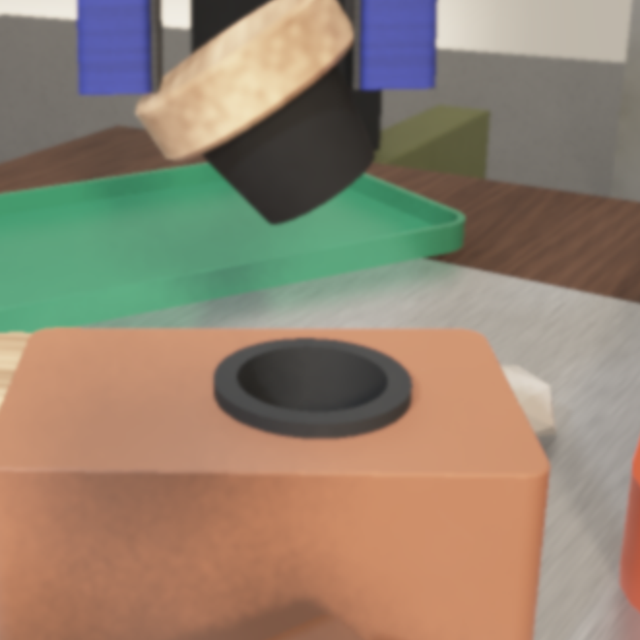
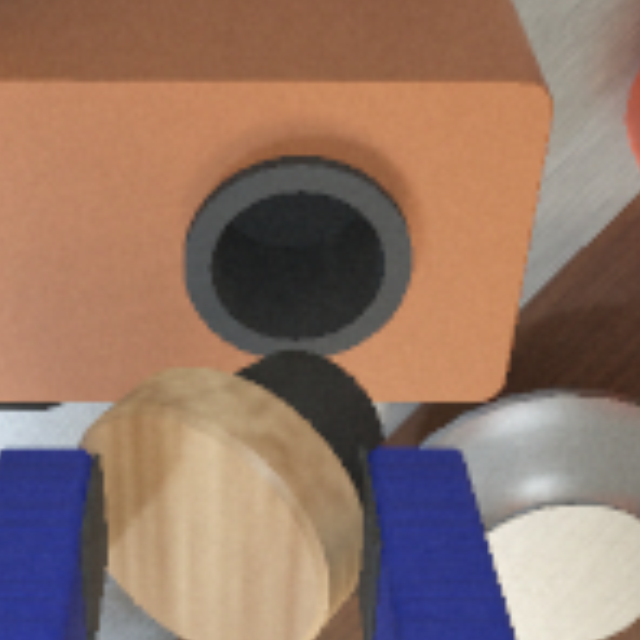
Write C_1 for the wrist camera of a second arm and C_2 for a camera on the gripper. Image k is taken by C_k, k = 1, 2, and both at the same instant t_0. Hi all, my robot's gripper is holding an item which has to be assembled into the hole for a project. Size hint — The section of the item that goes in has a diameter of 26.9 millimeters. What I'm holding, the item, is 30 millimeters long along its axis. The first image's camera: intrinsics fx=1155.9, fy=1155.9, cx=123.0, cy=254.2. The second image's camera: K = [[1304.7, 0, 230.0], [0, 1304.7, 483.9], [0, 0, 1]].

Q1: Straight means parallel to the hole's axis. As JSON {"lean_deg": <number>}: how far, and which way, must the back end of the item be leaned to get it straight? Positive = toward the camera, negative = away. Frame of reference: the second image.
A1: {"lean_deg": -6}
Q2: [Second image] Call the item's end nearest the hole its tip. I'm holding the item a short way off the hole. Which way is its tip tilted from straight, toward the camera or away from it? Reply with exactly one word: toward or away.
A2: away
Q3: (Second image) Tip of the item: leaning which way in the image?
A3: Right
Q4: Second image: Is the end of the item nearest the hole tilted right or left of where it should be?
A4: right
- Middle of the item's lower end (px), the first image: [320, 187]
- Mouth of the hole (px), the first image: [311, 377]
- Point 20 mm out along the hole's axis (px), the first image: [313, 275]
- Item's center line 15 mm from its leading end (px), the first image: [272, 115]
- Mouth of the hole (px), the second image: [297, 269]
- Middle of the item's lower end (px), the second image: [313, 419]
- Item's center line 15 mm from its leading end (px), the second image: [255, 478]
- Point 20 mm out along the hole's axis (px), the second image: [303, 344]
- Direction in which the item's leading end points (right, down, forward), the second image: [0.54, -0.54, 0.65]
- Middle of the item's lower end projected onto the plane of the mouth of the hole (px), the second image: [302, 273]
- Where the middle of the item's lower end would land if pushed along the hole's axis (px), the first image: [316, 379]
